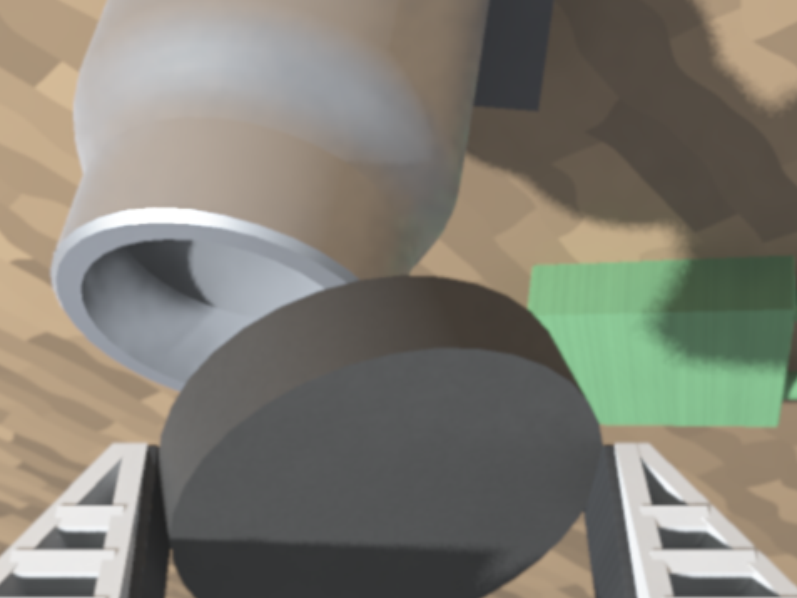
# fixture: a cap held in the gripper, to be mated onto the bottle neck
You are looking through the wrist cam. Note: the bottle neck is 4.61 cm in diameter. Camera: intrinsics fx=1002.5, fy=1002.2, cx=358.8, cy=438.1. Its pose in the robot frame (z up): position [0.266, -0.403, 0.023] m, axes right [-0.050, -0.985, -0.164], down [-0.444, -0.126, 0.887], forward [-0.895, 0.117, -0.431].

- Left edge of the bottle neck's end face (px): (57, 291)
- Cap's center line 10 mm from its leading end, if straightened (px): (354, 515)

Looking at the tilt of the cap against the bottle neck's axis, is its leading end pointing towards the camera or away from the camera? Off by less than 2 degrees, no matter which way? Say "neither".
Away

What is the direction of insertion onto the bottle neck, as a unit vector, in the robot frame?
[0.00, 0.00, -1.00]

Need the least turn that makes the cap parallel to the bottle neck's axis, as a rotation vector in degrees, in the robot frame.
[-24, -15, 0]

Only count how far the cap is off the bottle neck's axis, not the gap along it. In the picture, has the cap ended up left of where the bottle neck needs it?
No

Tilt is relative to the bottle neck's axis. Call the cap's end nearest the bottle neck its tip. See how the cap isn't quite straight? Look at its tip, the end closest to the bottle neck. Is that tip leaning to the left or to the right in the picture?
Left
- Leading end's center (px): (367, 440)
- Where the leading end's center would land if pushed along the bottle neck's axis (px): (384, 347)

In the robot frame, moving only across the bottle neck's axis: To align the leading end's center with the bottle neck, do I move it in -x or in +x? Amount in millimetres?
-x, 0.1 mm
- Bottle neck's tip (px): (223, 329)
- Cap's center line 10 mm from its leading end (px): (388, 502)

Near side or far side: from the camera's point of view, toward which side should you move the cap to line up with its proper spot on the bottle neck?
Far side
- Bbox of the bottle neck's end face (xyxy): [56, 221, 388, 409]
